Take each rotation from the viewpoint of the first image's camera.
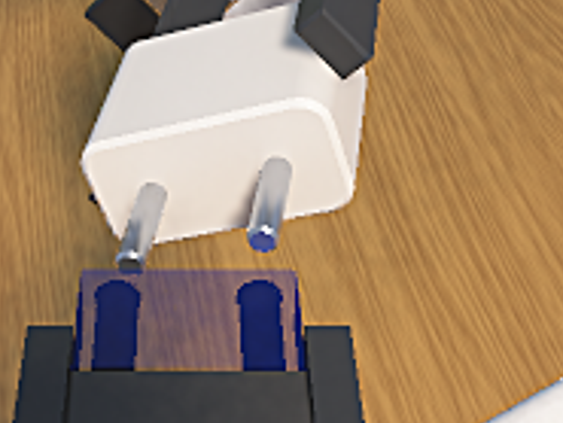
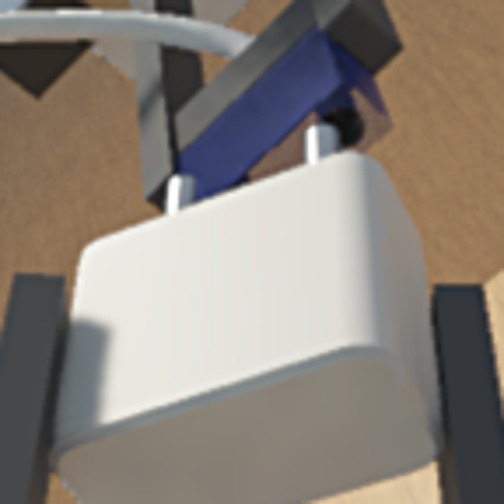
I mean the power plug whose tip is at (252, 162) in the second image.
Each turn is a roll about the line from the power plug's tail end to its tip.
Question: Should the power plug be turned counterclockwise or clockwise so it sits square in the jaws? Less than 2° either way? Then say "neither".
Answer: Counterclockwise
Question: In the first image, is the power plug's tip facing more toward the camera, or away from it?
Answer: Toward
